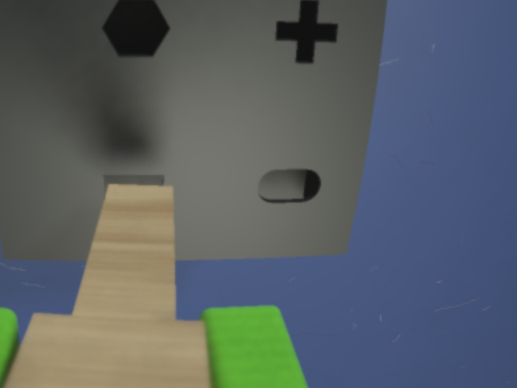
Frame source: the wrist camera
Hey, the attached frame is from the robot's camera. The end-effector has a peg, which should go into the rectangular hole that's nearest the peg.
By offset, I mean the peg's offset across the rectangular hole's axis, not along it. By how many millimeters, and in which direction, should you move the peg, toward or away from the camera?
3 mm away from the camera
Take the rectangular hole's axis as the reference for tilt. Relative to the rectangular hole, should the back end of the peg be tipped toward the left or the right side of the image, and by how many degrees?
Toward the right side, 4 degrees
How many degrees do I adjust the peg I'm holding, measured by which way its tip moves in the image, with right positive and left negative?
-4°
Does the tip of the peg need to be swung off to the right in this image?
No.
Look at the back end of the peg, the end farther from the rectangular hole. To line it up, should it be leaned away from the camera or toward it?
Away
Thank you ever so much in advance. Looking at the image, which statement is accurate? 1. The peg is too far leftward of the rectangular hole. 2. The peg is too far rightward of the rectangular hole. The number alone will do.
2
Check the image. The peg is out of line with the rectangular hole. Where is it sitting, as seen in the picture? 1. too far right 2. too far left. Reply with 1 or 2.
1
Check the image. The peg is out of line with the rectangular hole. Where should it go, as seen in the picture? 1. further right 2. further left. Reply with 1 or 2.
2
